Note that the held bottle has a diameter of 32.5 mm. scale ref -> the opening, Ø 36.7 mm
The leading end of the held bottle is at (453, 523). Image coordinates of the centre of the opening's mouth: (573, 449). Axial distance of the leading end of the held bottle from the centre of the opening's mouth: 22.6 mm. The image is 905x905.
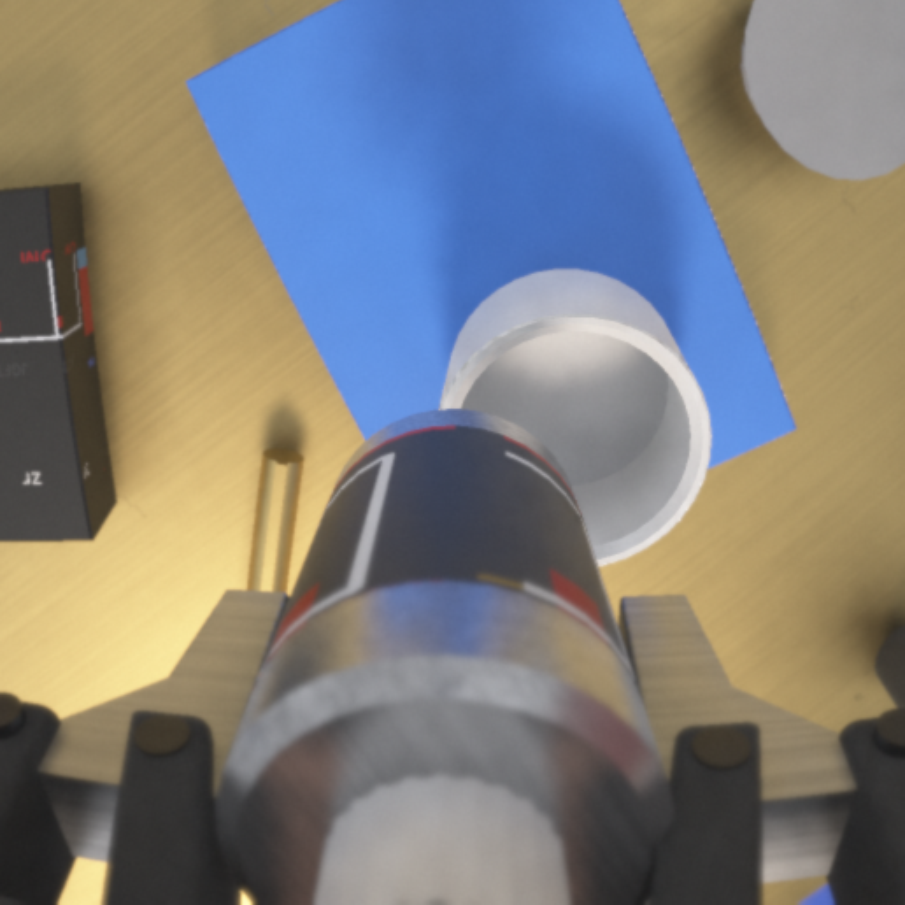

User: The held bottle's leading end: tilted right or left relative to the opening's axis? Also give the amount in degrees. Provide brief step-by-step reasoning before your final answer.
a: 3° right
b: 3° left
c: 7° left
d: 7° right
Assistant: Leading end at (453, 523)
50 mm back along its center line: (447, 742)
If it were straight, that would be at (416, 786)
The difference has a component of 32.8 px right
At about 11.94 px/mm, that's 32.8 / 11.94 = 2.7 mm
Its rear end leans asin(2.7 / 50) = 3° that way, so its leading end points left
=> b
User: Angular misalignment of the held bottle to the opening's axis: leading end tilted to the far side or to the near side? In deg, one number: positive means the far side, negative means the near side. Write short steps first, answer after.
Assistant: If it were straight, the held bottle would be seen about 28° from end-on
It's seen about 22° from end-on
Its rear end leans 28 - 22 = 6° to the near side, so its leading end points to the far side
=> 6
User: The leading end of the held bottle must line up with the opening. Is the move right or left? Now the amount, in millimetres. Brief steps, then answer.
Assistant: Leading end at (453, 523), opening at (573, 449)
Gap along the axis ≈ 22.6 mm
Pushed straight in, it lands at (463, 455)
Its miss has a component of 110.6 px left
Scale that way ≈ 6.56 px/mm
Offset = 110.6 / 6.56 = 16.9 mm
=> Right, 16.9 mm
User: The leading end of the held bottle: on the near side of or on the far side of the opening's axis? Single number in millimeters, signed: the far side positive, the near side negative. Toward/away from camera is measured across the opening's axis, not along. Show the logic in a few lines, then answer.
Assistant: Leading end at (453, 523), opening at (573, 449)
Gap along the axis ≈ 22.6 mm
Pushed straight in, it lands at (463, 455)
Its miss has a component of 7.0 px to the far side
Scale that way ≈ 5.99 px/mm
Offset = 7.0 / 5.99 = 1.2 mm
=> 1.2
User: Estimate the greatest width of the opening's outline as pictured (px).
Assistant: 238 px
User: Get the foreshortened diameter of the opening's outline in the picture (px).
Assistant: 217 px
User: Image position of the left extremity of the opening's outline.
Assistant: (453, 448)
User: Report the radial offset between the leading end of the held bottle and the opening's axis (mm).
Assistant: 16.9 mm
